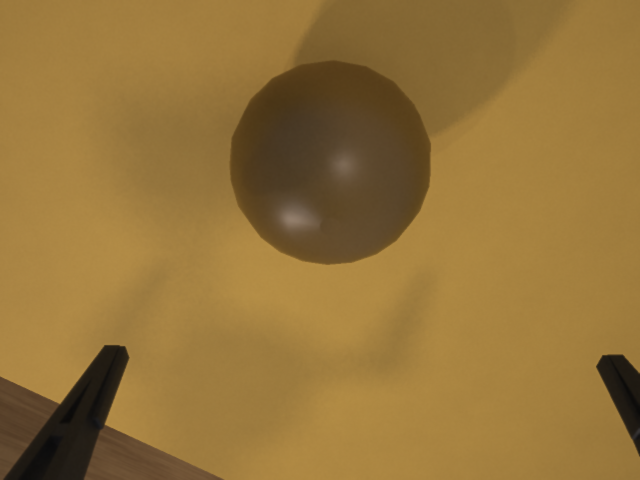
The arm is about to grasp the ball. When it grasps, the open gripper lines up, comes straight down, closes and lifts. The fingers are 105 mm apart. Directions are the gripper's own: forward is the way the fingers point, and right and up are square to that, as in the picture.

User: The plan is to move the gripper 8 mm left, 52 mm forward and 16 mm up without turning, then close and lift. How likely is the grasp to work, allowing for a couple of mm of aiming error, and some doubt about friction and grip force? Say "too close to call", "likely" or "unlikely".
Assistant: too close to call

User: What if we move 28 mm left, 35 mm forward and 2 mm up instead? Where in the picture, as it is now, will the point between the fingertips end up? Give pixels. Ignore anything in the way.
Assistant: (252, 246)

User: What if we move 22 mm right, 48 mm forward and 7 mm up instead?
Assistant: (432, 206)
